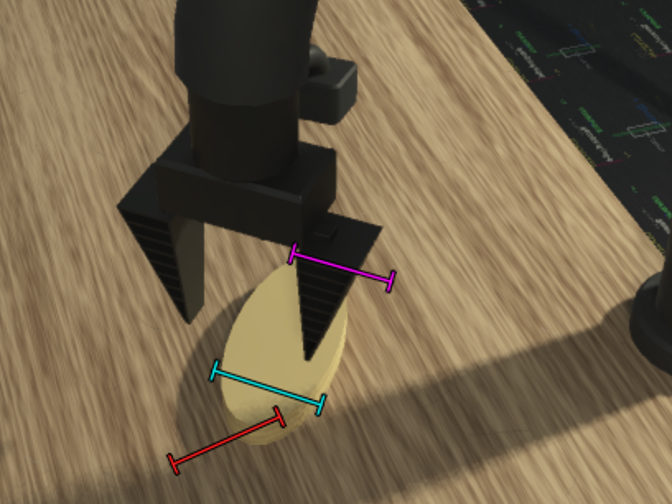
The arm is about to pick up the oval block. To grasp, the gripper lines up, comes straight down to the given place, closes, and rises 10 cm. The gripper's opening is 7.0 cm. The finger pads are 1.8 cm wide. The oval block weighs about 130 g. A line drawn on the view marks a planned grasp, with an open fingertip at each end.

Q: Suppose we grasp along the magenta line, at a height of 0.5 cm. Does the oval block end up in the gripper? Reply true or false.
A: false
